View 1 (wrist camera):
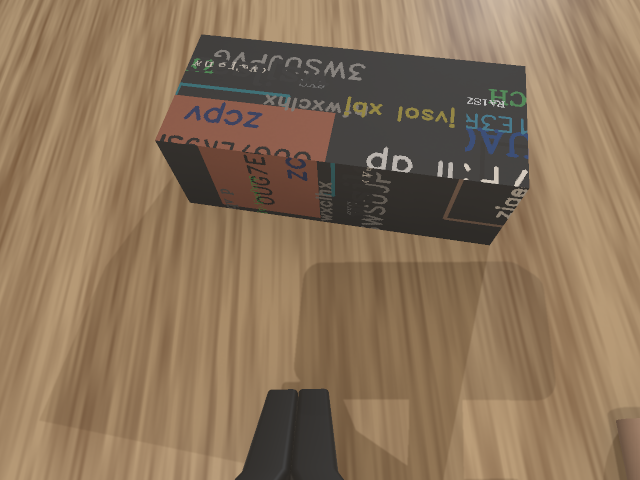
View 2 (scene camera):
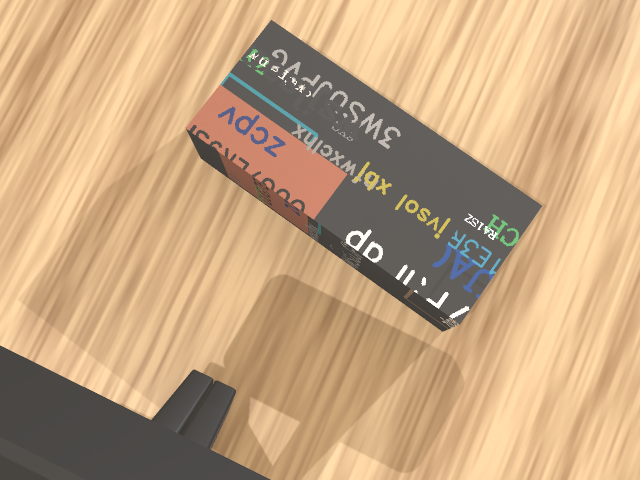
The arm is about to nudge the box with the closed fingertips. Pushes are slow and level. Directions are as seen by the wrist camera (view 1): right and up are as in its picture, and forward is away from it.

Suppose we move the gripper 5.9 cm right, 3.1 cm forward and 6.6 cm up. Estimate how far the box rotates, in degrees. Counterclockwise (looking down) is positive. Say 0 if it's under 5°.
20
